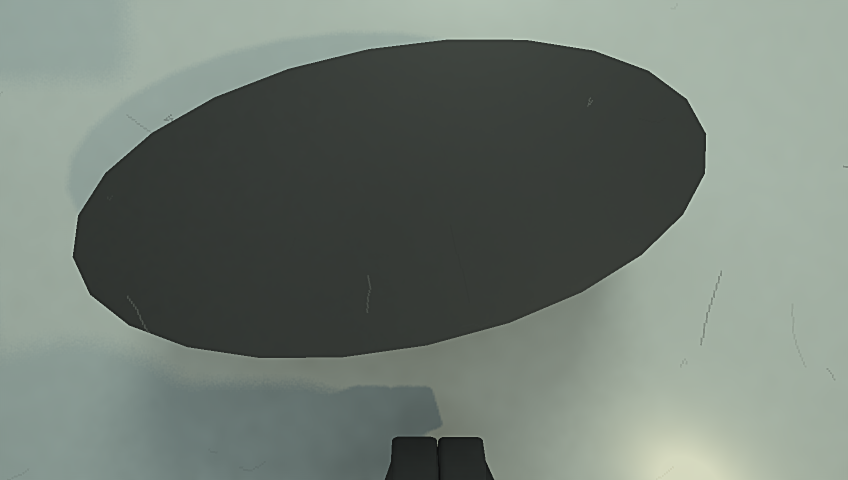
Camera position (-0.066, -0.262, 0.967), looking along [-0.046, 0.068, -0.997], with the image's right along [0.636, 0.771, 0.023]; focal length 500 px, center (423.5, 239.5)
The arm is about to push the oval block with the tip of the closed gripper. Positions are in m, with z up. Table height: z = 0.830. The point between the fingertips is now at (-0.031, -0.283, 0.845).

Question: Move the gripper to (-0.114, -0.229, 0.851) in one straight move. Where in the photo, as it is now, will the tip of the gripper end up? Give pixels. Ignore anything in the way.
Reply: (391, 34)

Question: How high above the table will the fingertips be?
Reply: 0.021 m

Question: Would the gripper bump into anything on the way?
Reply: Yes

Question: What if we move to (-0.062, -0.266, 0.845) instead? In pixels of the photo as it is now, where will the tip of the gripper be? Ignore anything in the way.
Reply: (409, 301)
